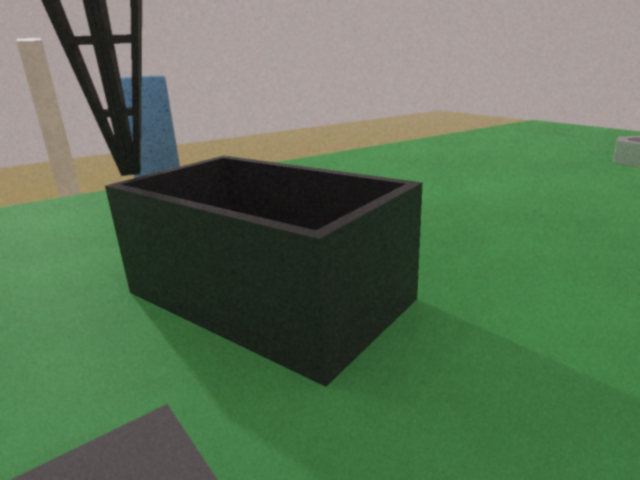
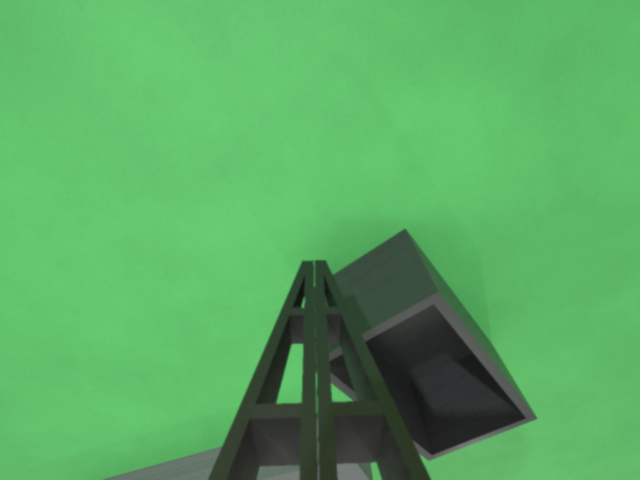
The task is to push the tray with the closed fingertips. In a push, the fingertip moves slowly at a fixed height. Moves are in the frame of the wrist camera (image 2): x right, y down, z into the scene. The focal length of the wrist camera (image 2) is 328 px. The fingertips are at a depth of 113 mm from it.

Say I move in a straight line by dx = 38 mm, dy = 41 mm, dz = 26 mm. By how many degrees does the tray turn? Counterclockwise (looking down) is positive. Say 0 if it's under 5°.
0
